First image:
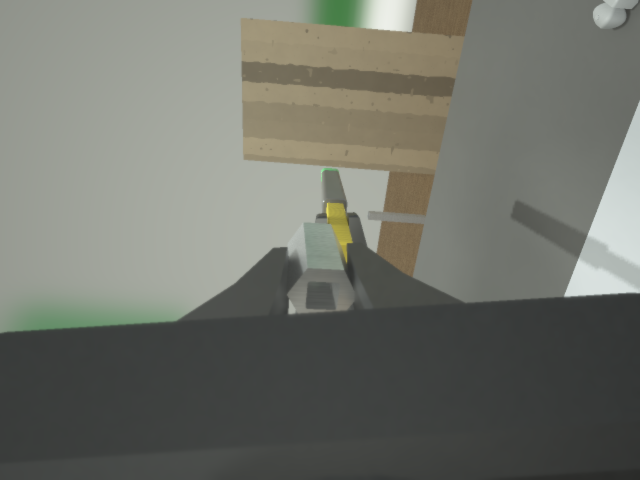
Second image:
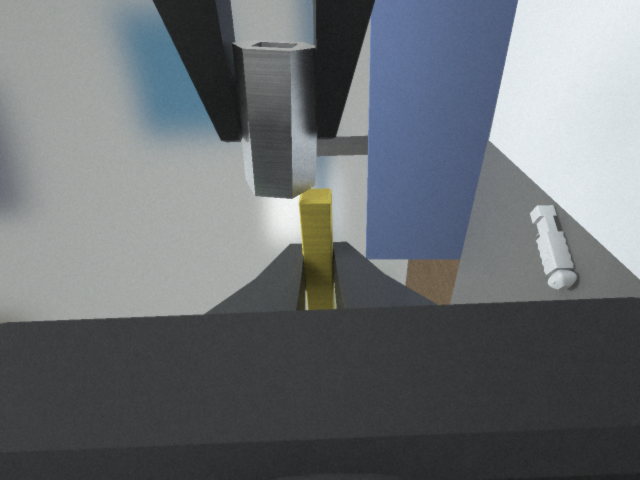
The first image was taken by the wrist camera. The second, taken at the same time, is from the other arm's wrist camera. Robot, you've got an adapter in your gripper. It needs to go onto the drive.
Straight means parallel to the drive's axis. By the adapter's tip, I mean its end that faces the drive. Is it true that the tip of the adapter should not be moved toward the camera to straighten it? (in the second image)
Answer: No
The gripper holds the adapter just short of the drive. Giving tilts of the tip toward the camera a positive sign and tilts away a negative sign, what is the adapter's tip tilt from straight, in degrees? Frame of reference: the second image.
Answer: -3°
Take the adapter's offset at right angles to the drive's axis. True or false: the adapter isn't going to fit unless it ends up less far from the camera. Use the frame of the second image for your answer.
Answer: True
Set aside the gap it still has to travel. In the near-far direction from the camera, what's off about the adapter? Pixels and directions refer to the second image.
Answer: It's too far from the camera.
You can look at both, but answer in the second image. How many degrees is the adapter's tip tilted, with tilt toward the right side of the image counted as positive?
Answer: -4°
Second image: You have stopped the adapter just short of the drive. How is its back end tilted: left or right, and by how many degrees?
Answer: Right, 4°
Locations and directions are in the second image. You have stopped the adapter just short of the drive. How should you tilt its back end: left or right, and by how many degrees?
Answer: Left, 4°
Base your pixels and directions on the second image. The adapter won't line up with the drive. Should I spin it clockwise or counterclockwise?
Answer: Spin it 3° counterclockwise.
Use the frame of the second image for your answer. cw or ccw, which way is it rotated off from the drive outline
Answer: cw
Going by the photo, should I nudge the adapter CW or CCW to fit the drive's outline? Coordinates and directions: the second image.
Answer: Nudge it 3° CCW.
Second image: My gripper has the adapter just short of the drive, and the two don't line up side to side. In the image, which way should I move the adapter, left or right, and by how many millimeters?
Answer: Right, 10.3 mm
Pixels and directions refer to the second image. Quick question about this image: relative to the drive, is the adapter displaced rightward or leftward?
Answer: It's displaced leftward.
